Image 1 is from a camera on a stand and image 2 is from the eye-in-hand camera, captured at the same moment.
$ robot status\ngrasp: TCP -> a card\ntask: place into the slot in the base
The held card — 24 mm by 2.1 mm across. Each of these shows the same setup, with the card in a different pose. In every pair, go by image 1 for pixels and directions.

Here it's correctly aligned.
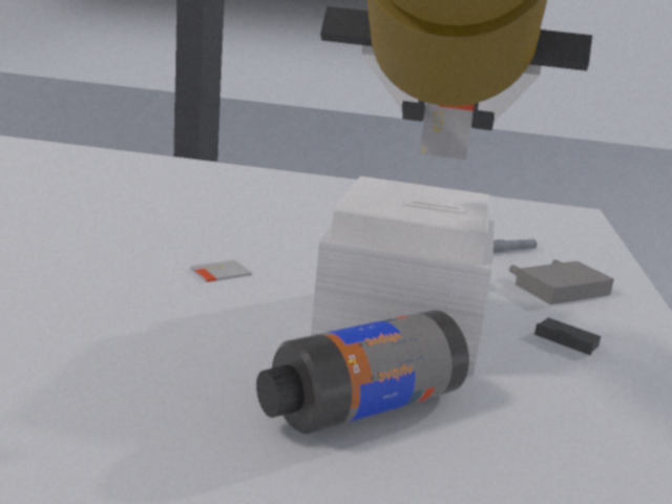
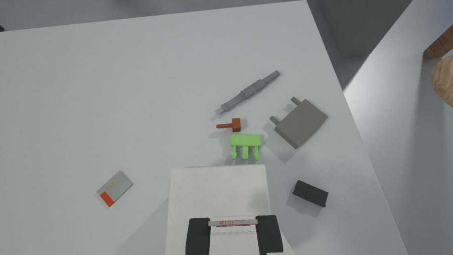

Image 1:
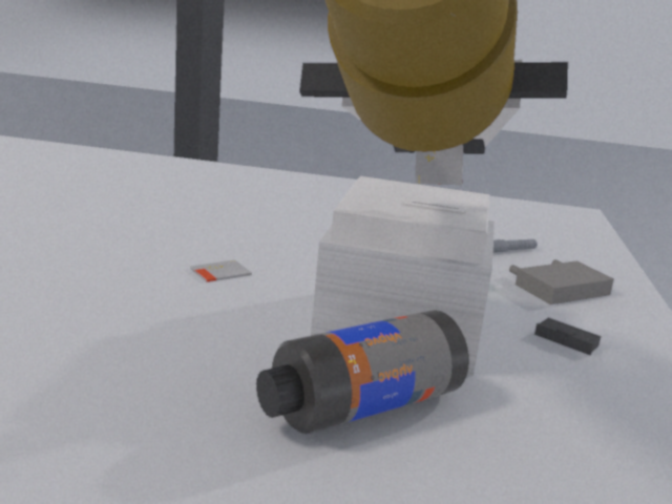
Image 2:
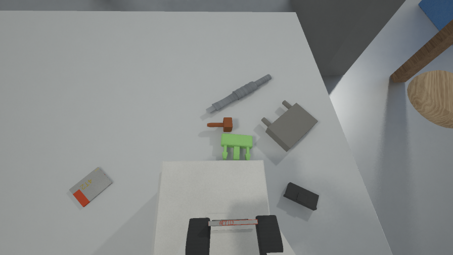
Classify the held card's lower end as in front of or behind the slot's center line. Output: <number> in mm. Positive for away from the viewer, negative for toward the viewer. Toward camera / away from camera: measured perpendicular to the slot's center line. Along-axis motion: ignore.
-2
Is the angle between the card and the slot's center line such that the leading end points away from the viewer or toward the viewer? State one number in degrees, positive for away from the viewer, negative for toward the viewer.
3
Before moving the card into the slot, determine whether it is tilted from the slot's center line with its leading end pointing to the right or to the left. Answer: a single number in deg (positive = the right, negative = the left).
7
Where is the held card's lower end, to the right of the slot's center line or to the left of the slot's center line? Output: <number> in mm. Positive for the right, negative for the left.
0

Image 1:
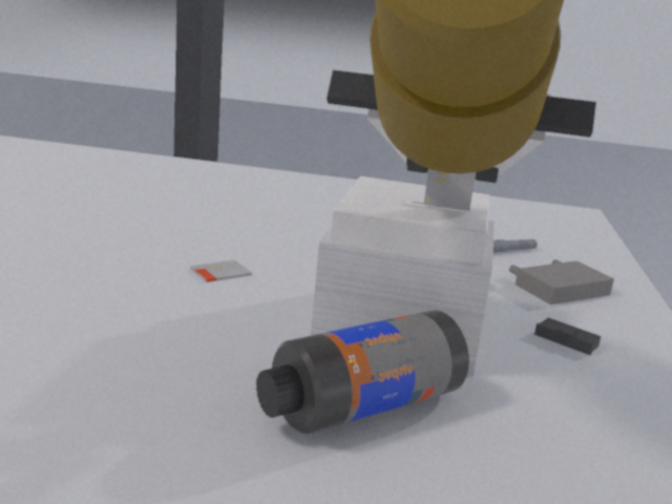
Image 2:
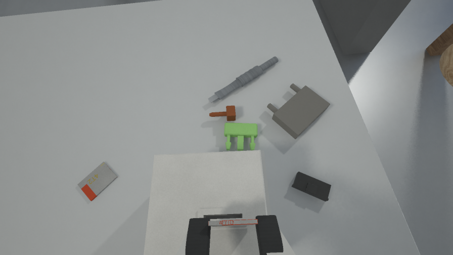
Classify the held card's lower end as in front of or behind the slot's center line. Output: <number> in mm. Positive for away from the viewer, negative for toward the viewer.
-5
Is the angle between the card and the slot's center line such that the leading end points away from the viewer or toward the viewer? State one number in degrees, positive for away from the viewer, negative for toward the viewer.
0
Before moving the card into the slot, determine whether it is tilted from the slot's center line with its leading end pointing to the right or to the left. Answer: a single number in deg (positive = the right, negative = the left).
0
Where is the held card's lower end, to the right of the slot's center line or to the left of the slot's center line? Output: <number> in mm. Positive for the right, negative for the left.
6
